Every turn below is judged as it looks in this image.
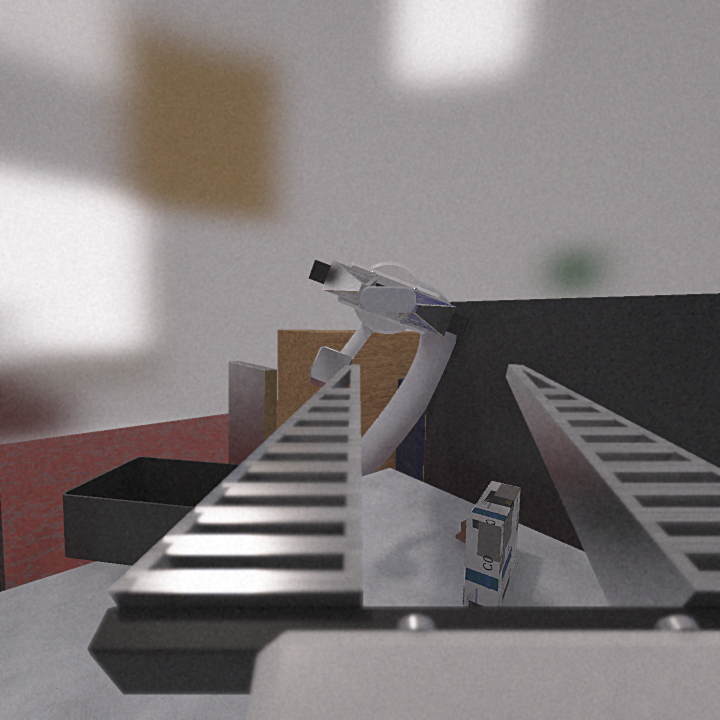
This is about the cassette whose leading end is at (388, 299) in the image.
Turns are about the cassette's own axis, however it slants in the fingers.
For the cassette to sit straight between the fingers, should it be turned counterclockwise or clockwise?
clockwise
